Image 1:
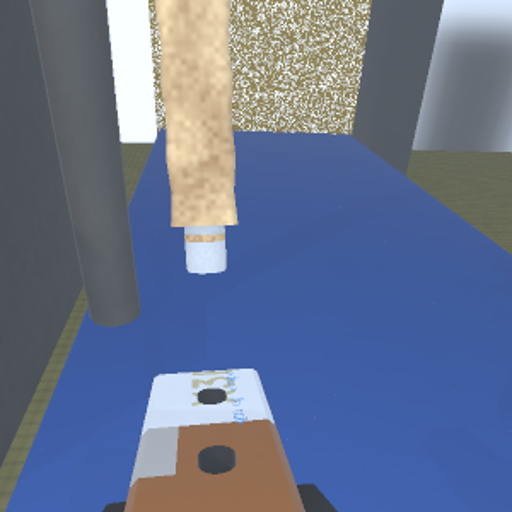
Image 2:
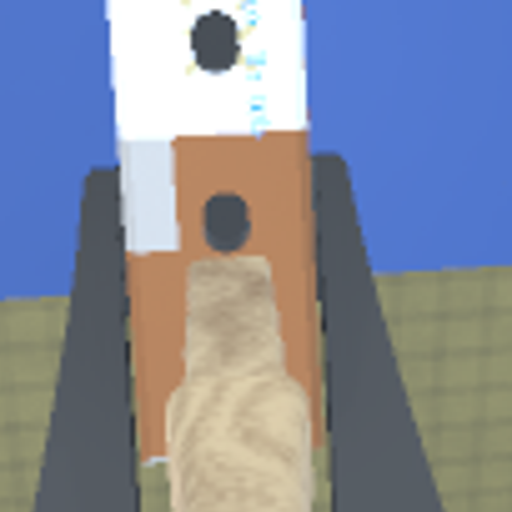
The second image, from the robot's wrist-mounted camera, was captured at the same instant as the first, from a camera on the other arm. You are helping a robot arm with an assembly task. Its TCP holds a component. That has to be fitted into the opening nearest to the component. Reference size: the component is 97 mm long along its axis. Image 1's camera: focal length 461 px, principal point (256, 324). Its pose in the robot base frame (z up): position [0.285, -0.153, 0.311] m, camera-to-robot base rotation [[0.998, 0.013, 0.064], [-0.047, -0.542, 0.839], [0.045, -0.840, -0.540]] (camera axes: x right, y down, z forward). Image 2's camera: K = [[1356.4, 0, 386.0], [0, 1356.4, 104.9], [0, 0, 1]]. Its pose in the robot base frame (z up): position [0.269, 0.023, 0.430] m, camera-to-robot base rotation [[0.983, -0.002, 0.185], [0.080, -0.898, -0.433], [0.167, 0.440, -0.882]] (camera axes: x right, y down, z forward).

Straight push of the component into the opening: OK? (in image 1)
Yes. It's lined up and straight, so slide it straight in.

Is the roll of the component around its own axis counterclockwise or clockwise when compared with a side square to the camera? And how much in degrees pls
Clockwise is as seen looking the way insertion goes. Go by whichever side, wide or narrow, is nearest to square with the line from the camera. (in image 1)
Counterclockwise, 1°

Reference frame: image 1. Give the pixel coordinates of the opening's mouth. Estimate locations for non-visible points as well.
(216, 458)

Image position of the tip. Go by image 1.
(206, 269)

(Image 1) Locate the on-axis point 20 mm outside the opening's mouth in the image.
(211, 363)

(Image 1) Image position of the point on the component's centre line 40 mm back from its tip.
(192, 4)

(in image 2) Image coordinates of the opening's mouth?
(226, 222)

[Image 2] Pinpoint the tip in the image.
(230, 291)

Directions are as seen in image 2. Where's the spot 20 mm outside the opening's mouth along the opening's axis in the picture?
(228, 255)

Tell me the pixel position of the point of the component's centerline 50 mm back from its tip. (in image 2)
(239, 440)

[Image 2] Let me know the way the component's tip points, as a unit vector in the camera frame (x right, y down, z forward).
[-0.13, -0.16, 0.98]

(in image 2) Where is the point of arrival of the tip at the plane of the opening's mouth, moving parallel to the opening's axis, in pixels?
(226, 222)

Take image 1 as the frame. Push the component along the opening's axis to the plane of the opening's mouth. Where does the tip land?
(216, 458)
